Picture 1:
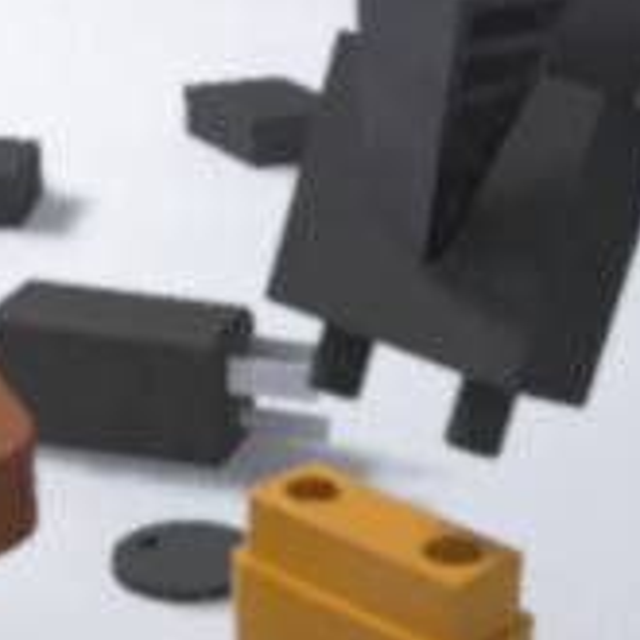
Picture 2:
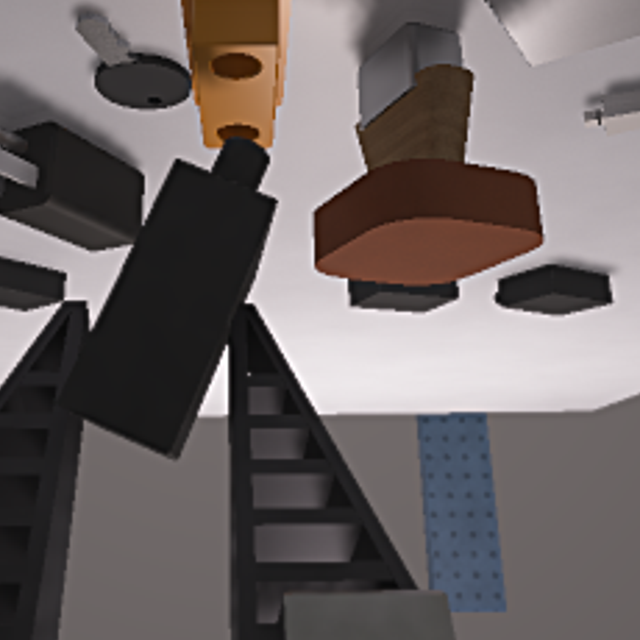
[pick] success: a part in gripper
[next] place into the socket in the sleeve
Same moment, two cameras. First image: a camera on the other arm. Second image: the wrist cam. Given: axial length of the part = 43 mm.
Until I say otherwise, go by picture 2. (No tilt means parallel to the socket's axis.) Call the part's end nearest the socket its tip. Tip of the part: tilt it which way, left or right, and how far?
23° to the left

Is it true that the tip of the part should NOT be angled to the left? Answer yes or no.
no

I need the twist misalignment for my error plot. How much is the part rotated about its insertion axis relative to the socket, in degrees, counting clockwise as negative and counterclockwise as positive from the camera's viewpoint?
-4°

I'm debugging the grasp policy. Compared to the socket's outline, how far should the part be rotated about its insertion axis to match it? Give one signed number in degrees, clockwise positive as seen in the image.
-4°

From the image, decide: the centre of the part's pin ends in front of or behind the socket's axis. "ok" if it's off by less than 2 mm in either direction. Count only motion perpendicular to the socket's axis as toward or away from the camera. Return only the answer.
in front

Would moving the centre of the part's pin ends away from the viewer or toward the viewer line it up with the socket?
away
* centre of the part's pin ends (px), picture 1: (398, 422)
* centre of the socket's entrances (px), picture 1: (382, 519)
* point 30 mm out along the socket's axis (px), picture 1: (388, 294)
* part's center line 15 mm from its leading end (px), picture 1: (434, 303)
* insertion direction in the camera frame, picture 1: [-0.07, 0.86, 0.51]
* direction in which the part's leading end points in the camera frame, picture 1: [-0.30, 0.93, 0.21]
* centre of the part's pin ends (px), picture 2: (244, 177)
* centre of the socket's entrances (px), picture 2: (237, 103)
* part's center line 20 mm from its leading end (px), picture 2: (192, 292)
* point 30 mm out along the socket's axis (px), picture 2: (236, 276)
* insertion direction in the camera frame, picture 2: [0.00, -0.93, 0.36]
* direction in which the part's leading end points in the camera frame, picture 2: [0.38, -0.86, 0.33]
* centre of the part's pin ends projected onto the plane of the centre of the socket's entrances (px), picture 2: (244, 93)
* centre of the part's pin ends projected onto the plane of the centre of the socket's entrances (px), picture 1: (395, 531)

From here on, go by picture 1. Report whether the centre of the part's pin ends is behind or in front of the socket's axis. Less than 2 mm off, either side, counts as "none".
in front

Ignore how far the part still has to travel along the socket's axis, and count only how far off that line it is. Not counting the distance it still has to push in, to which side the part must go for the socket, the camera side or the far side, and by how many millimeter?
To the far side, 3.2 mm.
